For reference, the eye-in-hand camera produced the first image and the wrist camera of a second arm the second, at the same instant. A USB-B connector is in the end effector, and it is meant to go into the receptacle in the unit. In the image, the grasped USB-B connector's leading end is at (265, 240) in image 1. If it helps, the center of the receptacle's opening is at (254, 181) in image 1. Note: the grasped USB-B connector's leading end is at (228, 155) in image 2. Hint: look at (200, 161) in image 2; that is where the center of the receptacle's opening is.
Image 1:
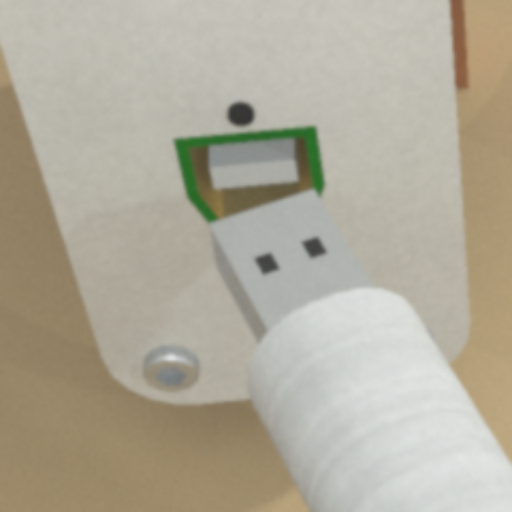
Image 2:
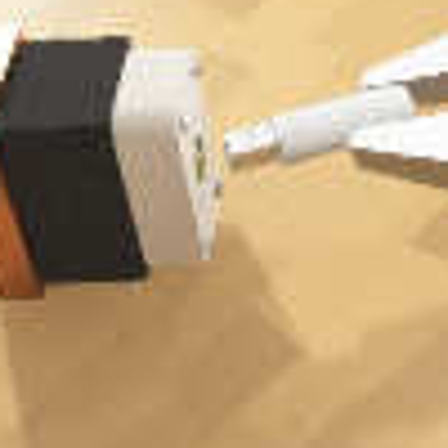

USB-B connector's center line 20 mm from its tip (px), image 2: (306, 134)
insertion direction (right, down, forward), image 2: [-1.00, 0.04, 0.04]
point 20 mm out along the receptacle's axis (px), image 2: (281, 157)
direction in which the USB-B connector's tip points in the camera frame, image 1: [-0.44, -0.72, 0.54]
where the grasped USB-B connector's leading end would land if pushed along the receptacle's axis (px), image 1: (264, 174)

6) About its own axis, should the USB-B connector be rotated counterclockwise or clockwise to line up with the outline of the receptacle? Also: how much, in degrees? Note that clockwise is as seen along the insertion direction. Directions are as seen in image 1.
counterclockwise, 2°

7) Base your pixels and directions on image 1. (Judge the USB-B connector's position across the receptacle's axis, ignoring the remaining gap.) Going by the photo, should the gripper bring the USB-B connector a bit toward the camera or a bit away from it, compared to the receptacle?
A bit away from the camera, 0.7 mm.

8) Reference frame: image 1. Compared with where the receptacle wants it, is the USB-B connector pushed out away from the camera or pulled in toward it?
Pulled in
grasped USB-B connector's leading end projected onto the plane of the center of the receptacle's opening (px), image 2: (200, 156)
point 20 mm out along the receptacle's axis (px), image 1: (258, 382)

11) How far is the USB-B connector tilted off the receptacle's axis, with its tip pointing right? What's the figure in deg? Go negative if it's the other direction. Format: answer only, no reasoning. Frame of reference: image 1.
-21
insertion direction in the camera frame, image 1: [-0.10, -0.79, 0.60]
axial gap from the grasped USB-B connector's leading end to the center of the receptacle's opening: 7.0 mm
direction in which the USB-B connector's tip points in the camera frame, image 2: [-0.94, 0.25, -0.24]
